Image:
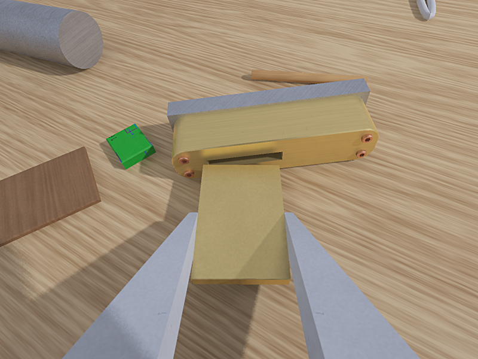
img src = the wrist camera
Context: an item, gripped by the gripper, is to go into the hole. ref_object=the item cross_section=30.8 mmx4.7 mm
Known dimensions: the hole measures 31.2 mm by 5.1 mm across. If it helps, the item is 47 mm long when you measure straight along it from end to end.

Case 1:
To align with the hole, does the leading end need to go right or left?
Right
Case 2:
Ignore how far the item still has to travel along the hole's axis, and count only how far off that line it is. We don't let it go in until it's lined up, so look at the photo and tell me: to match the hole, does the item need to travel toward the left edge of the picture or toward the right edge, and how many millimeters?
Toward the right edge, 2 mm
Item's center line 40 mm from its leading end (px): (240, 260)
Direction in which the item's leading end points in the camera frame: [0.00, -0.79, 0.62]
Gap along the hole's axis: 4 mm
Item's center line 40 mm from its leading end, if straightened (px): (250, 262)
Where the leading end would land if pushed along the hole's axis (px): (240, 161)
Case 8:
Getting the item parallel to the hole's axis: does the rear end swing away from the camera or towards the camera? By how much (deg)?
Away, 3°
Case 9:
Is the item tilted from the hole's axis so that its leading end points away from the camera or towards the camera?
Away
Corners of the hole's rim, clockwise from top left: (206, 160), (282, 151), (282, 159), (208, 168)
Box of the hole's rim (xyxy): [206, 151, 282, 168]
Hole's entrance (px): (245, 160)
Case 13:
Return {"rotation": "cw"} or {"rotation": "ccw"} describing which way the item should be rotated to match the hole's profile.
{"rotation": "ccw"}
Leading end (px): (241, 168)
